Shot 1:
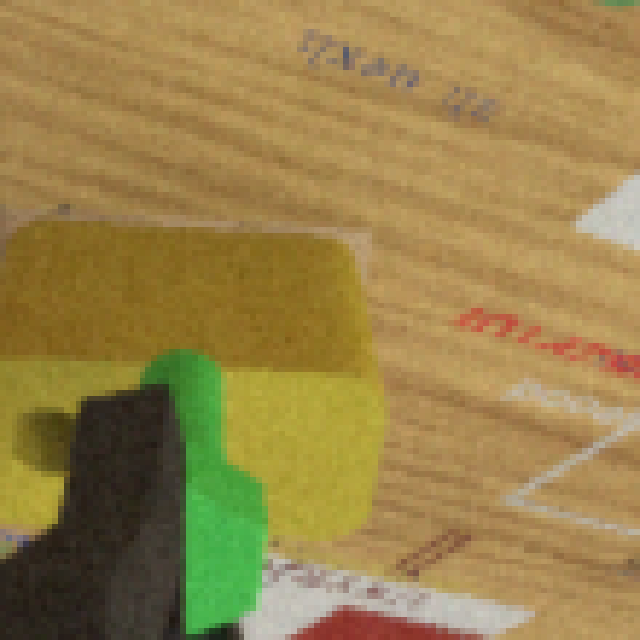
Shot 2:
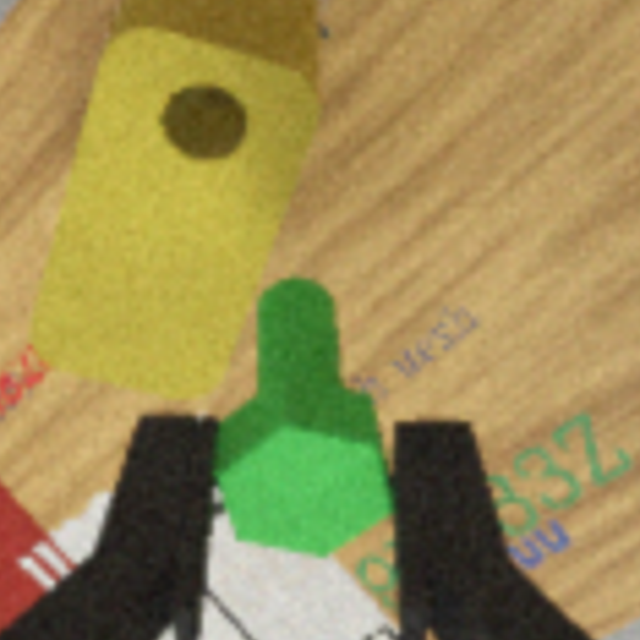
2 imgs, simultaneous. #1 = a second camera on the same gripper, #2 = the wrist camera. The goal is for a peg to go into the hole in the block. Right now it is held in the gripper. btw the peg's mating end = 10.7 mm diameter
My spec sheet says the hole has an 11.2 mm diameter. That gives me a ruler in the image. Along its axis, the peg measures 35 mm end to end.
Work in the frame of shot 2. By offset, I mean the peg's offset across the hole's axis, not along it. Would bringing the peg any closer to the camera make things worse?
No

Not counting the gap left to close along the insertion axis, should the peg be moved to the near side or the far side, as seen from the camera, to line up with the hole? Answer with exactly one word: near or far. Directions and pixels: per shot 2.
near

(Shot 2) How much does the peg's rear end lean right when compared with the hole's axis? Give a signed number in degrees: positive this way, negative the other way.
2

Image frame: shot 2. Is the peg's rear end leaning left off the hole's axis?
No

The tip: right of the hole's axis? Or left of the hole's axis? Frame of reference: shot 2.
Right

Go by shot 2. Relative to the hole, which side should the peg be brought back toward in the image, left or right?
Left
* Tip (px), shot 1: (182, 385)
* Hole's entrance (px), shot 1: (50, 443)
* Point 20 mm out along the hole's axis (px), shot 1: (34, 540)
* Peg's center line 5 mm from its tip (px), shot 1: (181, 407)
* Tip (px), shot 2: (296, 310)
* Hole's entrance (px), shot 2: (204, 123)
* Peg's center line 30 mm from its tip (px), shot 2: (304, 464)
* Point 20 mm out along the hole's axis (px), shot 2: (191, 200)
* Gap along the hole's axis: 10.8 mm
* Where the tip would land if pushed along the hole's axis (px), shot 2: (296, 265)
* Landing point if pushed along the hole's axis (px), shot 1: (183, 339)
